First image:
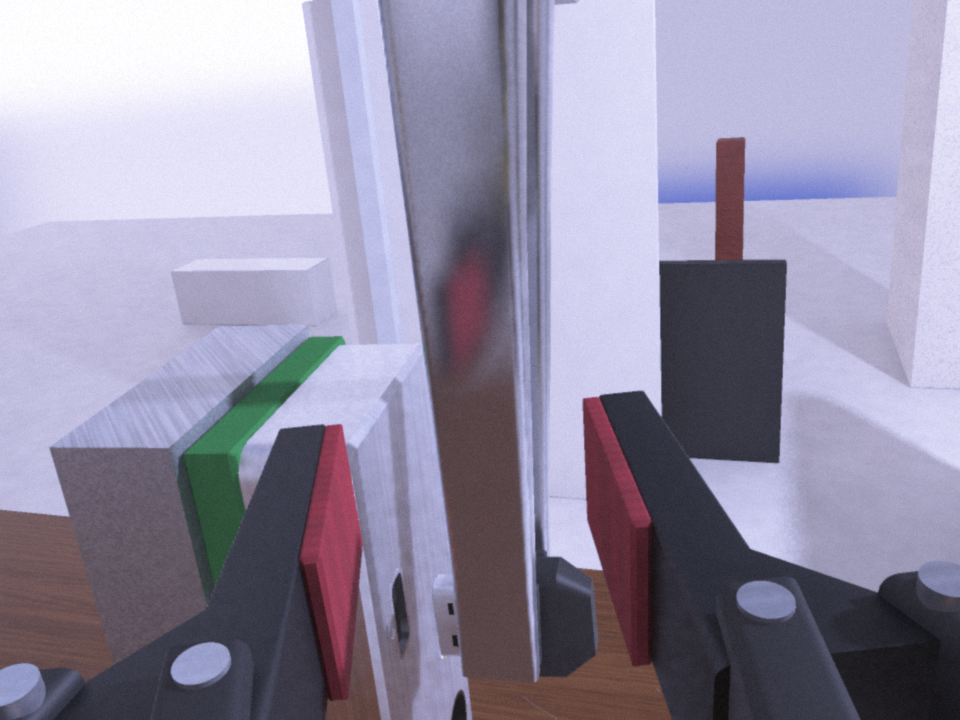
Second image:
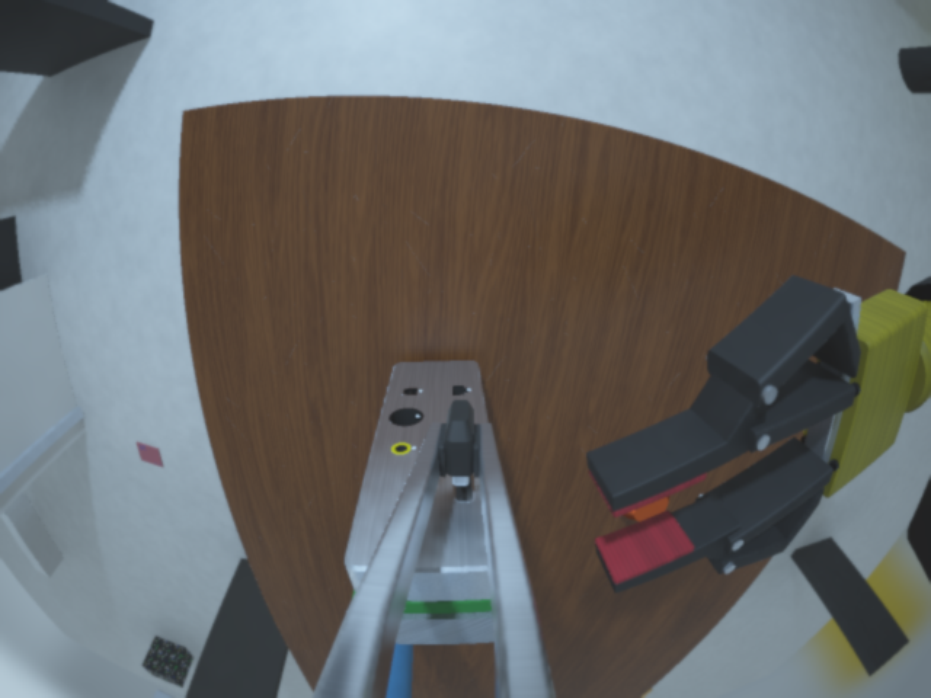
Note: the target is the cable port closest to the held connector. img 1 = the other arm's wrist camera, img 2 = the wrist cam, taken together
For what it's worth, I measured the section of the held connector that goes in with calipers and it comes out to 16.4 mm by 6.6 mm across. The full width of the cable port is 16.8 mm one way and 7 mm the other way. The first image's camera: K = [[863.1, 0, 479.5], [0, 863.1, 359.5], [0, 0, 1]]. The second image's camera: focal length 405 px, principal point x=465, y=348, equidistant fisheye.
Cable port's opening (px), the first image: x=400, y=613
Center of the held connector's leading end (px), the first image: x=439, y=615
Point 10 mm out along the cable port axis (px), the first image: x=448, y=615
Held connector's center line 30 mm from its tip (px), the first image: x=588, y=616
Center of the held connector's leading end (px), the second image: x=461, y=472
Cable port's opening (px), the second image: x=464, y=487
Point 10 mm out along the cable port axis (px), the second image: x=463, y=469
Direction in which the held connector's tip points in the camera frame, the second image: [0.01, 0.91, 0.42]
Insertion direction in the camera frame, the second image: [0.01, 0.92, 0.38]
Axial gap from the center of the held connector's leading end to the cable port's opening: 7.8 mm
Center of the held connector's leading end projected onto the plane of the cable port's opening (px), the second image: x=461, y=486
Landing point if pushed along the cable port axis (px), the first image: x=402, y=613
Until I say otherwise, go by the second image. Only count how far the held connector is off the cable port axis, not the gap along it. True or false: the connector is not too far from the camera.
False
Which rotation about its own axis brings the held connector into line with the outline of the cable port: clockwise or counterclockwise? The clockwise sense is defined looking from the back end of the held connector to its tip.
Counterclockwise
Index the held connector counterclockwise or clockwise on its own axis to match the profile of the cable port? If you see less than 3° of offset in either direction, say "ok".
Counterclockwise
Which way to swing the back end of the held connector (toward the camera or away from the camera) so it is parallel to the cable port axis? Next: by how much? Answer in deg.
Away, 2°
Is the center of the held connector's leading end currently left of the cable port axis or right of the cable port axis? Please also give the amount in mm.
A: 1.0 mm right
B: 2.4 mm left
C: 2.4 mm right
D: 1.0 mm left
D
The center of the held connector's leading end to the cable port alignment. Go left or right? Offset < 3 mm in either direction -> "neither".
neither
